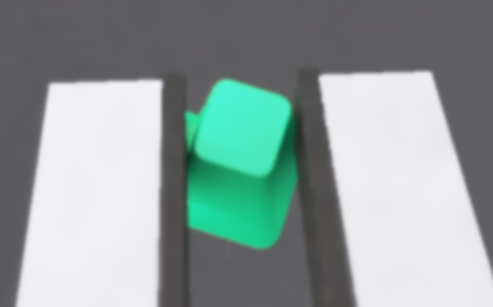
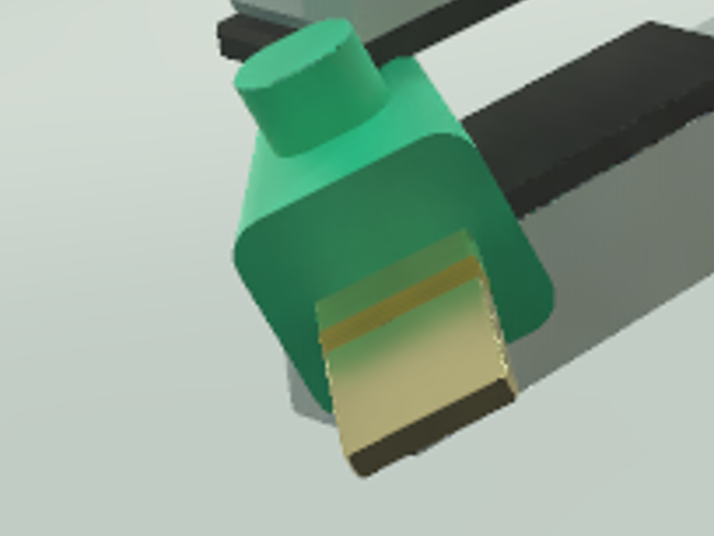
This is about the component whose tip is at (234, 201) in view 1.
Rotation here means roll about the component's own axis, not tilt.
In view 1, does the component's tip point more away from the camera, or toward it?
away

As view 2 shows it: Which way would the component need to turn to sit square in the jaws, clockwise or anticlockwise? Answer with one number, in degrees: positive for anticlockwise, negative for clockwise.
-20

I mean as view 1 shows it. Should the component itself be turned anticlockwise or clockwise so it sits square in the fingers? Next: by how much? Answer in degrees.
anticlockwise, 20 deg

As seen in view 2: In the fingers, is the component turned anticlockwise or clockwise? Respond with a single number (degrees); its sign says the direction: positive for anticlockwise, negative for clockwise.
20
